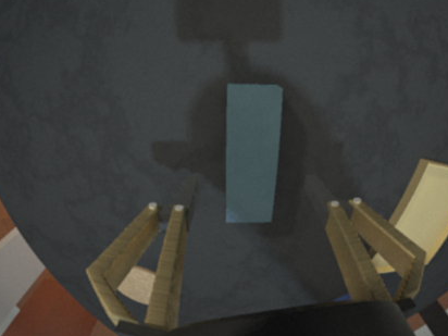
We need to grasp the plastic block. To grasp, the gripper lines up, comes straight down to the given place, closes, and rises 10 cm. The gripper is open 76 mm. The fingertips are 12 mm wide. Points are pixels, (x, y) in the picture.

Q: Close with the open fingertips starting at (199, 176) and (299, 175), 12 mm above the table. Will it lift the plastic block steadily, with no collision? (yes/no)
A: yes
